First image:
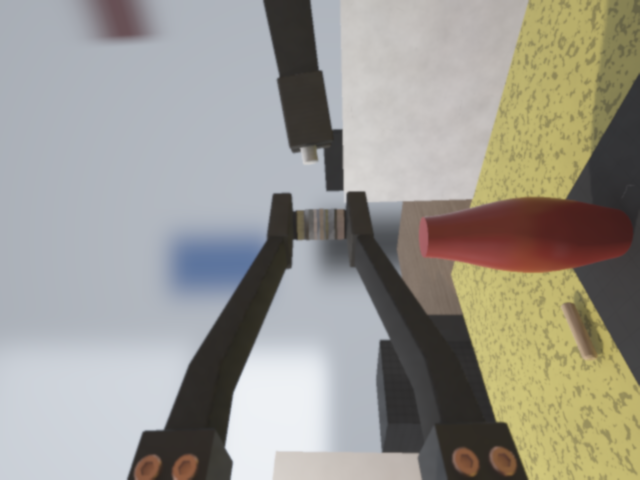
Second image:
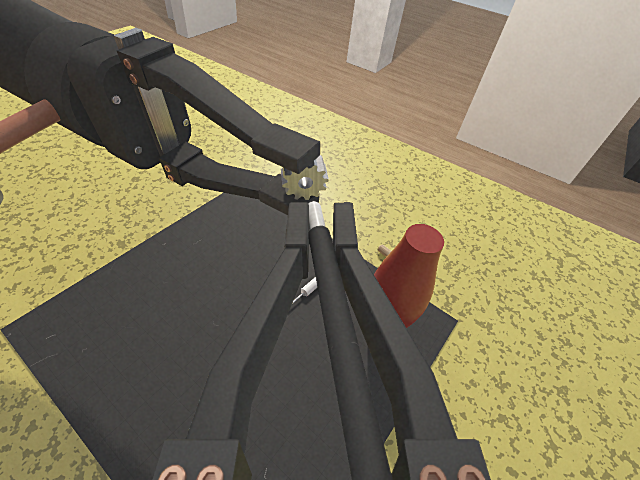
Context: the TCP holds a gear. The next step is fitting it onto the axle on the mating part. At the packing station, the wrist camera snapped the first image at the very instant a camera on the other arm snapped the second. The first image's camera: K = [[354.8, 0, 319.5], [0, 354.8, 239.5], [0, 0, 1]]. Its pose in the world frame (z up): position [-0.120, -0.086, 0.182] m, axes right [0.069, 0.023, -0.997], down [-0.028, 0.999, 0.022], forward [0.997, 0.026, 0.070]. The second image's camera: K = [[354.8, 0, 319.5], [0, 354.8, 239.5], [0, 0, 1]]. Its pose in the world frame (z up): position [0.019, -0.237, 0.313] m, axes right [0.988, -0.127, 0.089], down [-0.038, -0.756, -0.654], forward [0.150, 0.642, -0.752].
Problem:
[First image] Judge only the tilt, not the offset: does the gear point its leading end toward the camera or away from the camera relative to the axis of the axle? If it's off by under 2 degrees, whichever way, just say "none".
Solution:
none
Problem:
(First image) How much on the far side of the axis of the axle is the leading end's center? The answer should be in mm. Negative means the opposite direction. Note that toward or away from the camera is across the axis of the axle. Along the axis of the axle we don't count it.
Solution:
-1.3
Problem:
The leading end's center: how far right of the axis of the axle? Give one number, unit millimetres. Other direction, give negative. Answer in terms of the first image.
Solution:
-0.1
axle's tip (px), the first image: [311, 162]
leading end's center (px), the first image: [319, 210]
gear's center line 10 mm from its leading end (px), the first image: [320, 232]
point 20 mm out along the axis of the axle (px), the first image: [318, 205]
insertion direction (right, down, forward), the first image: [-0.18, -0.98, -0.02]
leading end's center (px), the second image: [305, 183]
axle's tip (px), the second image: [313, 207]
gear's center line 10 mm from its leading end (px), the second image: [303, 170]
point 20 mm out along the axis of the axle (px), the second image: [308, 185]
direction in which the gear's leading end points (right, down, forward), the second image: [0.13, 0.76, -0.64]
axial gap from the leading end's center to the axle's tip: 22.3 mm
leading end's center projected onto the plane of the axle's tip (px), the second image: [310, 207]
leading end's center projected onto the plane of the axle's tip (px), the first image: [310, 162]
